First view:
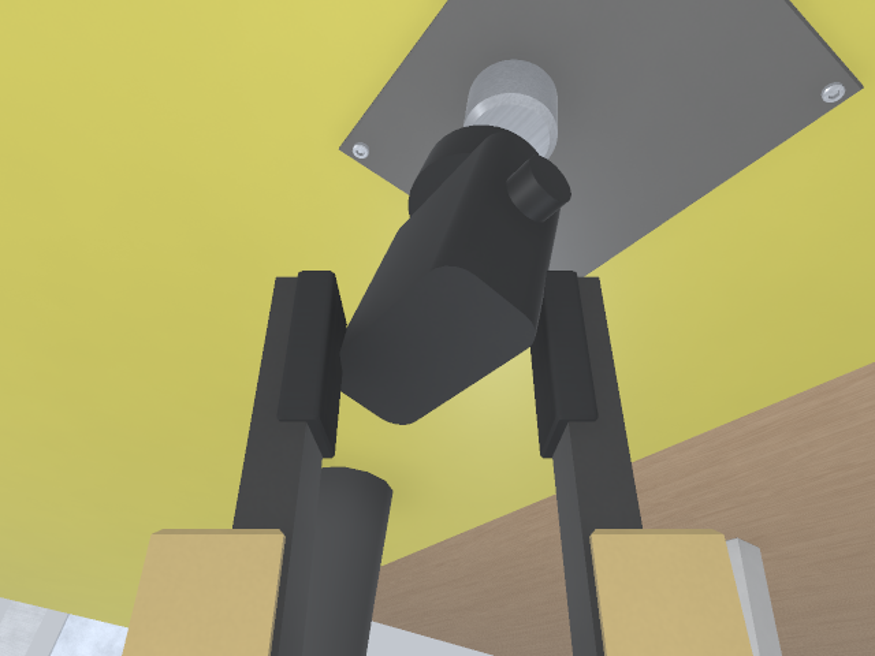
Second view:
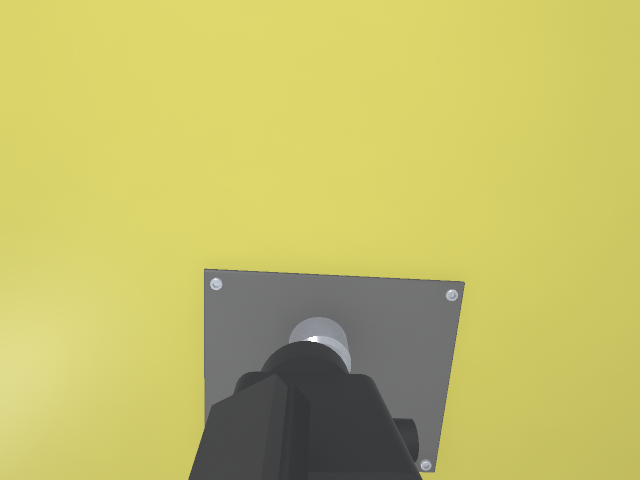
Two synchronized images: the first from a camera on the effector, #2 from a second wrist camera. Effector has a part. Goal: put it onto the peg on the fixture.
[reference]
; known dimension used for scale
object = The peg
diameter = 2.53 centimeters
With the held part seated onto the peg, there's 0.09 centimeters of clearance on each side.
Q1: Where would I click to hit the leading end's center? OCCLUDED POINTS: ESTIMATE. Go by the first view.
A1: (485, 185)
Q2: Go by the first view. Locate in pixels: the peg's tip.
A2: (509, 141)
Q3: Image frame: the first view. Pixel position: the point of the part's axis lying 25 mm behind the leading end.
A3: (464, 241)
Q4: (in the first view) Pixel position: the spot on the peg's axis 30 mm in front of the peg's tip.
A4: (503, 215)
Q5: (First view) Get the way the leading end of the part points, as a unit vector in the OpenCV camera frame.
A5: [0.25, -0.67, 0.70]
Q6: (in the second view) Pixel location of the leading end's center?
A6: (304, 386)
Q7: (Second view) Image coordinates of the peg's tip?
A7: (319, 368)
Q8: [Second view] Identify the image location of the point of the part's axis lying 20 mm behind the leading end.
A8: (306, 415)
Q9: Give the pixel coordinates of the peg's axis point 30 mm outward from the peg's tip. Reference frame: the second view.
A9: (322, 421)
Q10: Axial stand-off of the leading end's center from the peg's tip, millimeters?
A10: 14.5 mm
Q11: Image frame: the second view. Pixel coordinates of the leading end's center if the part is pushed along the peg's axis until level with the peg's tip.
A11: (304, 363)
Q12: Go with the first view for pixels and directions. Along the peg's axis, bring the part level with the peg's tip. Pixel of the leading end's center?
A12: (489, 151)
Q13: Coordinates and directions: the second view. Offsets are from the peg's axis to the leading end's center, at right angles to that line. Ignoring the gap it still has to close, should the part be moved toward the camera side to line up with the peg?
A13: No
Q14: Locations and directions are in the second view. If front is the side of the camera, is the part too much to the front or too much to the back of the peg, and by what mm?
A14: Too much to the front, 2.4 mm.
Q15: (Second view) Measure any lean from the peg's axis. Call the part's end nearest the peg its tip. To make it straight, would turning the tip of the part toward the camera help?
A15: Yes
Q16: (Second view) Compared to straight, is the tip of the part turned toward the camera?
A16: No
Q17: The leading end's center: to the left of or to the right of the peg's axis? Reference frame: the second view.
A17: Left
